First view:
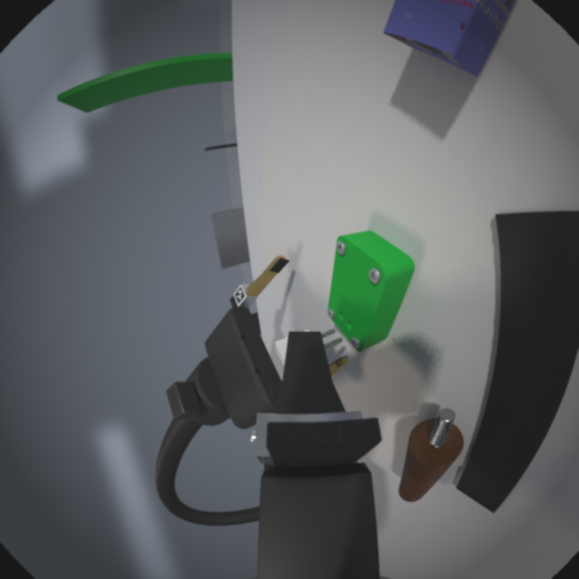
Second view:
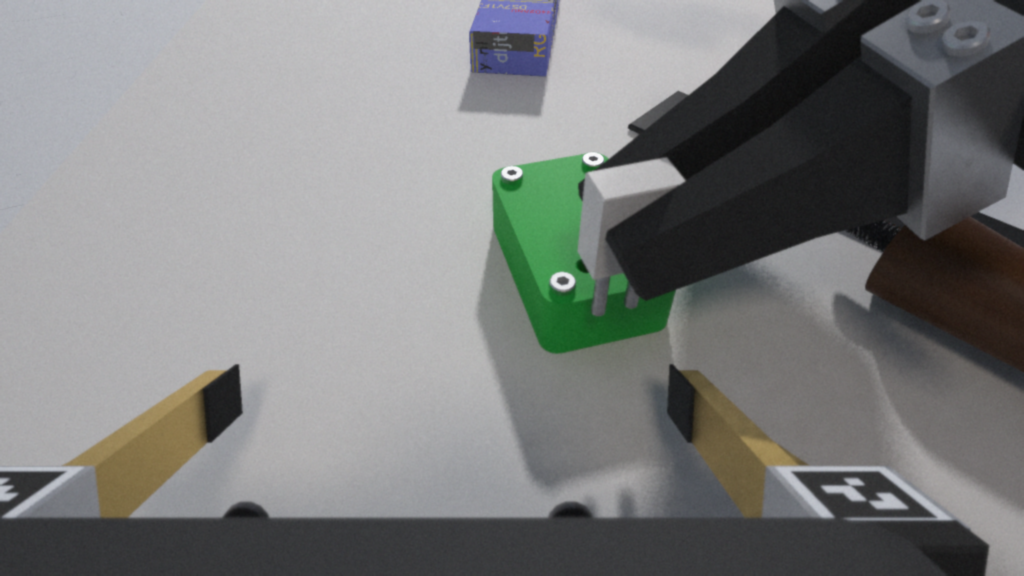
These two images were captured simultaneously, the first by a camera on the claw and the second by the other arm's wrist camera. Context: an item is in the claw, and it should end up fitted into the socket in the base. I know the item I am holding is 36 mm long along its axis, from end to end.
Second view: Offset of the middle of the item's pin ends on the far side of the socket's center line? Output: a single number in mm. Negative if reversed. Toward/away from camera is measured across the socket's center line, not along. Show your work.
The second view: tip at (614, 307), socket at (601, 262)
The first view: tip at (337, 335), socket at (345, 320)
Let g be the gap along the axis, d the offset away from the second view's camera, and s the offset to the right in the second view
s ≈ 4.6 mm
In the second view it looks -9.7 mm out along the axis: 0.72 g + 0.69 d - 0.01 s = -9.7
In the first view it looks 7.5 mm out along the axis: 0.87 g - 0.49 d - 0.06 s = 7.5
Solving: g = 0.7 mm, d = -14.7 mm
Final answer: -14.7
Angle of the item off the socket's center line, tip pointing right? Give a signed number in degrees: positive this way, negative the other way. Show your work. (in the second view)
Tip at (614, 307)
30 mm back along its center line: (632, 204)
If it were straight, that would be at (632, 204)
The difference has a component of 0.0 px left
At about 5.19 px/mm, that's 0.0 / 5.19 = 0.0 mm
Its tail end leans asin(0.0 / 30) = 0° that way
Final answer: 0
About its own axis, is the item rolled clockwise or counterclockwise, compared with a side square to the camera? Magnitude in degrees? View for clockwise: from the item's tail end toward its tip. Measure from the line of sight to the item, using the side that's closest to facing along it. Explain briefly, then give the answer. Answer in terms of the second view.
Across its tip, its midline runs from (591, 312) to (636, 302)
Square to the camera, that would run from (590, 303) to (638, 311)
So it's rolled about 30° counterclockwise
Final answer: Counterclockwise, 30 deg
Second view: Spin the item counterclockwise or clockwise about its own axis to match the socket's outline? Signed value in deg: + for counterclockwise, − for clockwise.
-1
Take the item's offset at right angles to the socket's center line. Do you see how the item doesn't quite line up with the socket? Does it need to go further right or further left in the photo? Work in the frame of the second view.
It needs to go further left.
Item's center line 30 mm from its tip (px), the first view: (292, 353)
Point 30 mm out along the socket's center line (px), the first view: (296, 339)
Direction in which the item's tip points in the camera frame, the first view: [0.90, -0.29, 0.33]
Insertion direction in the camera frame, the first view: [0.90, -0.29, 0.33]
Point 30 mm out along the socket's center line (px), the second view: (615, 161)
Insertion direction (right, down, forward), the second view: [0.01, 0.69, 0.72]
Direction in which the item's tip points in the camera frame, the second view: [0.01, 0.69, 0.72]
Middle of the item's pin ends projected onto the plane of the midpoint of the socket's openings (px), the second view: (614, 309)
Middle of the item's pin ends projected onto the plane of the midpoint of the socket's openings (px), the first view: (338, 334)
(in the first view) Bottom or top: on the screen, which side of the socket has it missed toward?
bottom
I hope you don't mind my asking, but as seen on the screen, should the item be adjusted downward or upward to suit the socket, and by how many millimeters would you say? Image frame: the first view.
Upward, 6.0 mm
